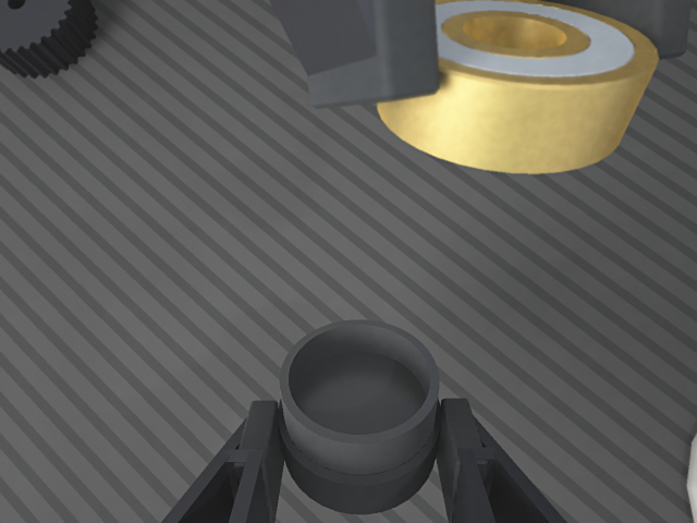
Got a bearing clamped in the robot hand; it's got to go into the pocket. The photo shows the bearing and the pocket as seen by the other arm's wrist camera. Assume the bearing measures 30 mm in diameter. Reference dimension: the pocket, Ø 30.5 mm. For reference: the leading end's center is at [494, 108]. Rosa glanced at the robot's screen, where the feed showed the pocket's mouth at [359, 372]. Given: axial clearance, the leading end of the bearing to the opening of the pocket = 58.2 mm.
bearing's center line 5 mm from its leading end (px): [504, 68]
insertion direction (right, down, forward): [0.02, 0.83, 0.56]
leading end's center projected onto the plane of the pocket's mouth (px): [446, 404]
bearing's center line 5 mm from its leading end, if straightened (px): [501, 66]
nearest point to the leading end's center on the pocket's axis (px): [357, 93]

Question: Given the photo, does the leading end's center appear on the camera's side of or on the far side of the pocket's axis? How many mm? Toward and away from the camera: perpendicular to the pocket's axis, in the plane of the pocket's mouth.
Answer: 5.8 mm to the camera's side

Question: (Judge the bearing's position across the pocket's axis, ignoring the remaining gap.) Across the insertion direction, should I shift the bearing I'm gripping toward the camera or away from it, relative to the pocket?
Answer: I should shift it away from the camera.

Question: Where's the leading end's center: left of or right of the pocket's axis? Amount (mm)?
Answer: 18.4 mm right

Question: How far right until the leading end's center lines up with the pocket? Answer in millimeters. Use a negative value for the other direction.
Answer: -18.4

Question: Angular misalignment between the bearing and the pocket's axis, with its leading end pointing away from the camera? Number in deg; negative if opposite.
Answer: 9

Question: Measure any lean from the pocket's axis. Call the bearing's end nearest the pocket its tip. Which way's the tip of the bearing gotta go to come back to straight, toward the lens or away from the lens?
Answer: Toward

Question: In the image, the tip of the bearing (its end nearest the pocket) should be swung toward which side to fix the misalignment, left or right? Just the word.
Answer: right

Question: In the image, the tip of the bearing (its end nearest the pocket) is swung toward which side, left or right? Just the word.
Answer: left
